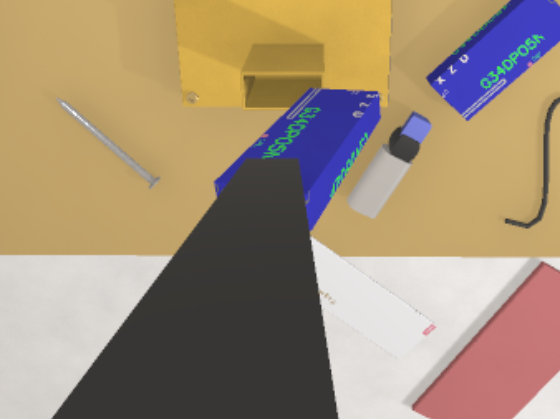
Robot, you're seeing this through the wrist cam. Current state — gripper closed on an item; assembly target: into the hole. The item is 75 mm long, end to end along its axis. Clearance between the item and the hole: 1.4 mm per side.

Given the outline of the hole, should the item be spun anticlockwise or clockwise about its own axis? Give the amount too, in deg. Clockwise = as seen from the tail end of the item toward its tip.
Clockwise, 6 degrees

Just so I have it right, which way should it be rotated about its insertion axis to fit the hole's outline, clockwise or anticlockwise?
Clockwise

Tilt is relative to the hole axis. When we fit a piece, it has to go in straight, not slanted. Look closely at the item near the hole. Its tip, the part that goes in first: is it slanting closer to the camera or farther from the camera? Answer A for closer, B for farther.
A

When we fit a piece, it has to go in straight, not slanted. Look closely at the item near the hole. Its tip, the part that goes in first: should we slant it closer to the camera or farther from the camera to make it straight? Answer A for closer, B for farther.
B

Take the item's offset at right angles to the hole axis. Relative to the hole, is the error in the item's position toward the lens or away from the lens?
Away from the lens

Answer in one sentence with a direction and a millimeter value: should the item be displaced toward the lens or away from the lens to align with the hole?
It should be displaced 1.8 mm toward the lens.

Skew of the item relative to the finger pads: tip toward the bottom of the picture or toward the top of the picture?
Up

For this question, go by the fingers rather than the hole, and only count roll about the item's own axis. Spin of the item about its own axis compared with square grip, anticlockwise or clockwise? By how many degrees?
Anticlockwise, 6 degrees

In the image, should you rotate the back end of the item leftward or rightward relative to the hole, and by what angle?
Rightward, 22°

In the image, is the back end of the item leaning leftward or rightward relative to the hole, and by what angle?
Leftward, 22°

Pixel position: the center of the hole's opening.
(282, 91)

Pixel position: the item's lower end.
(345, 102)

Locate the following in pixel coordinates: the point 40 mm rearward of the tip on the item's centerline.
(307, 148)

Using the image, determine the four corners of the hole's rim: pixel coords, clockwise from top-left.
(243, 75), (321, 75), (321, 107), (245, 107)

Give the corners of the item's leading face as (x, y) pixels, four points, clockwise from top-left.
(310, 87), (379, 90), (381, 117), (313, 113)

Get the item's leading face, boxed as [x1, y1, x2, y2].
[310, 87, 381, 117]

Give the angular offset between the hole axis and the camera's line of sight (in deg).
22 degrees

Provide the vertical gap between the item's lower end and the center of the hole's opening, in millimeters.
5.6 mm

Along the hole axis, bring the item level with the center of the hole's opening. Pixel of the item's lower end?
(344, 97)
